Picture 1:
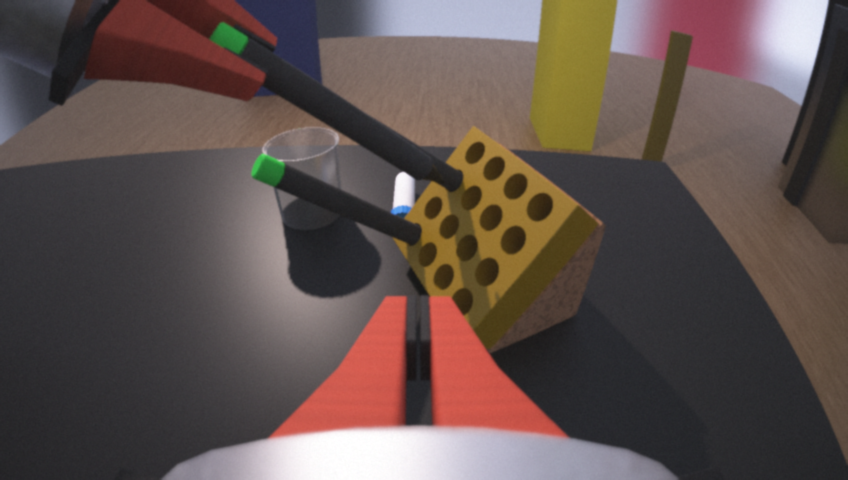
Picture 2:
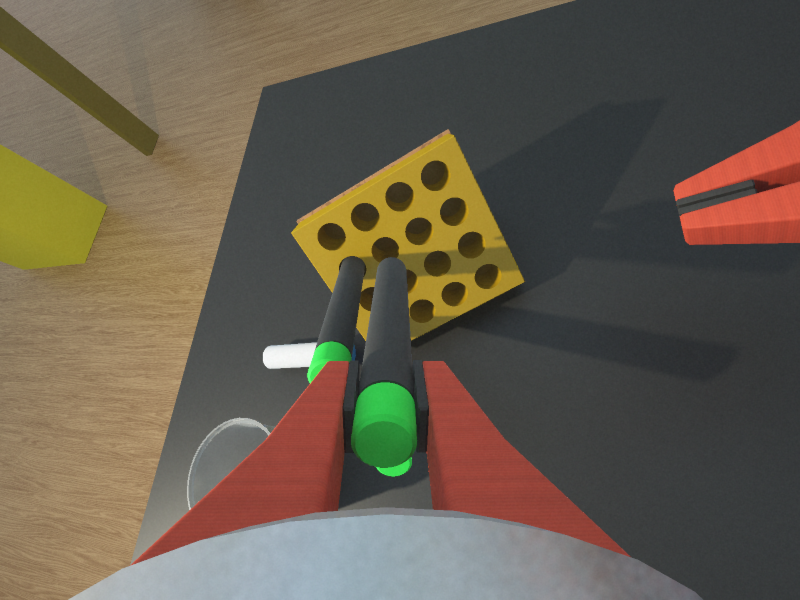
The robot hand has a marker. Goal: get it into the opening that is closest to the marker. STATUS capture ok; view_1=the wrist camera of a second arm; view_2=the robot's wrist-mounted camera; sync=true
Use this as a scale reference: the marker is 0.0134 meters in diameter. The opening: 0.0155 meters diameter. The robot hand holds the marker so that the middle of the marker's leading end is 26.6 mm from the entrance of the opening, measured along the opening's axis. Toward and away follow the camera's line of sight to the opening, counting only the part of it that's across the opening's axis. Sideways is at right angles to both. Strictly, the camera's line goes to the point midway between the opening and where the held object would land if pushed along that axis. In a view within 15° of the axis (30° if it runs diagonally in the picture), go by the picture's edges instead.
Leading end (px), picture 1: (443, 182)
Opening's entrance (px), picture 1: (471, 197)
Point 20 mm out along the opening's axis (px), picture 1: (448, 184)
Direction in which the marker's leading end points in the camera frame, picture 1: [0.66, 0.35, 0.67]
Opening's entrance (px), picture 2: (385, 250)
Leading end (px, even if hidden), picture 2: (392, 261)
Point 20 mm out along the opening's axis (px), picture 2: (385, 261)
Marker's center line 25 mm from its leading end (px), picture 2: (391, 277)
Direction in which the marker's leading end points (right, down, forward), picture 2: [0.00, -0.36, 0.93]
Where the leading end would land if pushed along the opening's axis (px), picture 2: (391, 246)
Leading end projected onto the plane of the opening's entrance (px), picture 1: (475, 201)
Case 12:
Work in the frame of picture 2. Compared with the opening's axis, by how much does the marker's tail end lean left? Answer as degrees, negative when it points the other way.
1
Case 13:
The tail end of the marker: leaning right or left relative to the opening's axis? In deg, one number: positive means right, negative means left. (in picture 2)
-1
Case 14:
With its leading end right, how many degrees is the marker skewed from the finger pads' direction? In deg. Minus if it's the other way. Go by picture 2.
1
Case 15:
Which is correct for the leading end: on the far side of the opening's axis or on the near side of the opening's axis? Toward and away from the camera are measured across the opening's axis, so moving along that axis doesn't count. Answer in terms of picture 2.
Near side
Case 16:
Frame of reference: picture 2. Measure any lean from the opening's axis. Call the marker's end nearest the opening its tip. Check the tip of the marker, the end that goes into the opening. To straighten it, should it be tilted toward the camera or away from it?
Toward the camera
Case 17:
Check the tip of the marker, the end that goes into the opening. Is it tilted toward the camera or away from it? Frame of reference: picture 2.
Away from it
